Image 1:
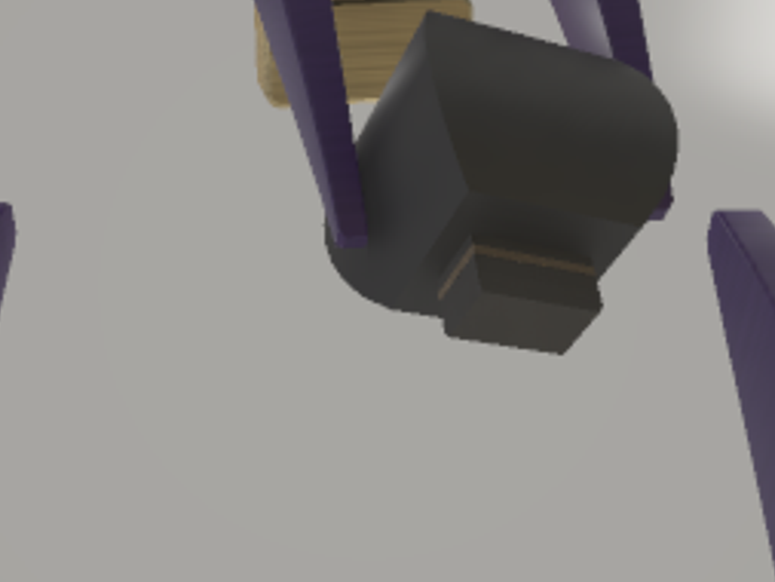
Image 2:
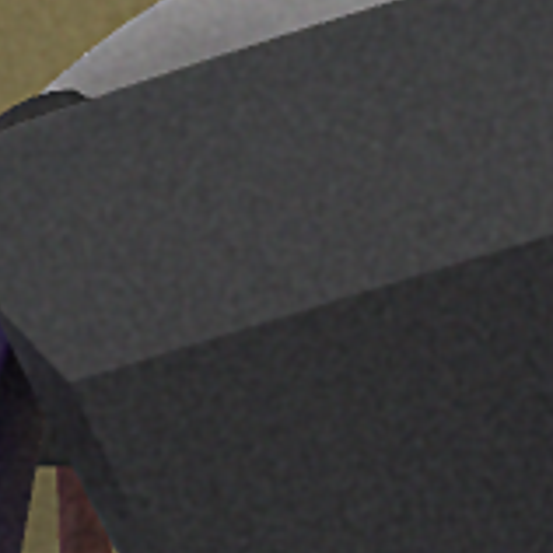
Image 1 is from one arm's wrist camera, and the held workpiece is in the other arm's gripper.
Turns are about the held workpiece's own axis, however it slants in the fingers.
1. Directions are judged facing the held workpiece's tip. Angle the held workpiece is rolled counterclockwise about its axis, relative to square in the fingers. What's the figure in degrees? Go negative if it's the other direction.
-17.2
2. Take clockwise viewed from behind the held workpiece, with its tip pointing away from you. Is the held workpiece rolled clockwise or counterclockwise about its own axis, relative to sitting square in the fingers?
Counterclockwise
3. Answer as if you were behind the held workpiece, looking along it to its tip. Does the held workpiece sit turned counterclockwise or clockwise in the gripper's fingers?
Counterclockwise
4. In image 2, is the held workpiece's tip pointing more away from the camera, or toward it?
Away
